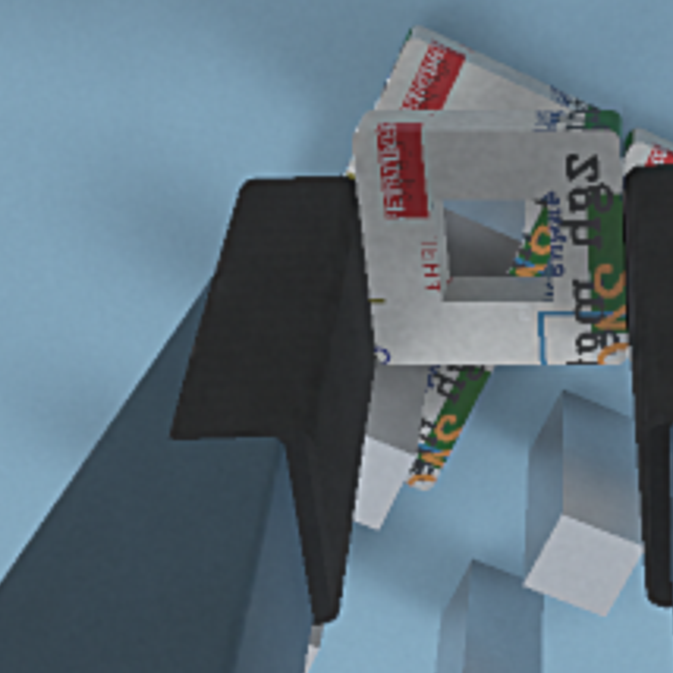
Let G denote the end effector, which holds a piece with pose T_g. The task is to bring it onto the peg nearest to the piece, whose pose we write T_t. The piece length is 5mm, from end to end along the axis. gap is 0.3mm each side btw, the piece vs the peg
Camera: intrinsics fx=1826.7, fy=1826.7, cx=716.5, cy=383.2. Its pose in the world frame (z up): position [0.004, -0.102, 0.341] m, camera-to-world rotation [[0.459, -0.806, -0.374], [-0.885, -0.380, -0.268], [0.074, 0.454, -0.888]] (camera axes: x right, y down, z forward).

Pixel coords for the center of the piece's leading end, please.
(500, 227)
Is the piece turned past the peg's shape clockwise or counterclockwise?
counterclockwise
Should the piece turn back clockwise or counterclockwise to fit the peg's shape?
clockwise
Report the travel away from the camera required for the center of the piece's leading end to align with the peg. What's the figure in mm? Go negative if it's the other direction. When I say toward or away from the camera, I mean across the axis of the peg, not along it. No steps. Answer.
5.3
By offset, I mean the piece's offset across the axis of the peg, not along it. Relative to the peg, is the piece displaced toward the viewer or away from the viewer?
Toward the viewer
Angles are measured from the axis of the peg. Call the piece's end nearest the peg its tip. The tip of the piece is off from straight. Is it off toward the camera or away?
toward
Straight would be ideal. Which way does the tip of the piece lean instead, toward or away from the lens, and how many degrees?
Toward the lens, 4°
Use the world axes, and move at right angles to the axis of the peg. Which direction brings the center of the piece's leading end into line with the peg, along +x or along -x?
-x
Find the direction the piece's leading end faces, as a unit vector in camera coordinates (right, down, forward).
[0.01, -0.50, 0.86]
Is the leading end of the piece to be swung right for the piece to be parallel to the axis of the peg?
No
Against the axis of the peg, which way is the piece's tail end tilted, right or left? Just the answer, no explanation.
Left
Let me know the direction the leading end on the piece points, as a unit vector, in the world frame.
[0.09, -0.05, -0.99]
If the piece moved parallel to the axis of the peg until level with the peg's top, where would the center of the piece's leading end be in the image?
(501, 212)
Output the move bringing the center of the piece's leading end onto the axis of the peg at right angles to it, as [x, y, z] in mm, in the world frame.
[-6.1, 1.5, 0.0]
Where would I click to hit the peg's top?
(456, 264)
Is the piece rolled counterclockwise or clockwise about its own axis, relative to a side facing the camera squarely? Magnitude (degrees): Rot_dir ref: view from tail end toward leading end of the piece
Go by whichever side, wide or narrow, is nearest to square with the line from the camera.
Counterclockwise, 17°
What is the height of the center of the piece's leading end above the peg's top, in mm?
3.4 mm
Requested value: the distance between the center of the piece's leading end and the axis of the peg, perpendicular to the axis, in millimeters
6.3 mm
